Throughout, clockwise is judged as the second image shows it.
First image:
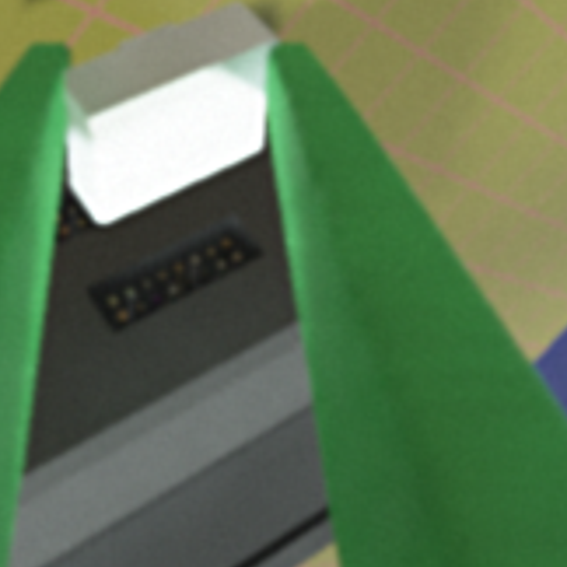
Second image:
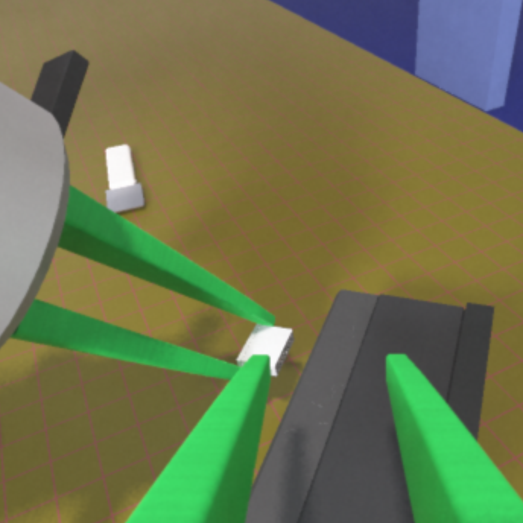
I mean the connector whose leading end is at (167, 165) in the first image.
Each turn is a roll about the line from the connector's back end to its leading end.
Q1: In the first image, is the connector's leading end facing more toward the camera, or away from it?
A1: Away

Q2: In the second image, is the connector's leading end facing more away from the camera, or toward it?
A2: Toward

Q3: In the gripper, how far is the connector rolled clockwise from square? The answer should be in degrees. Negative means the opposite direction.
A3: 31.6
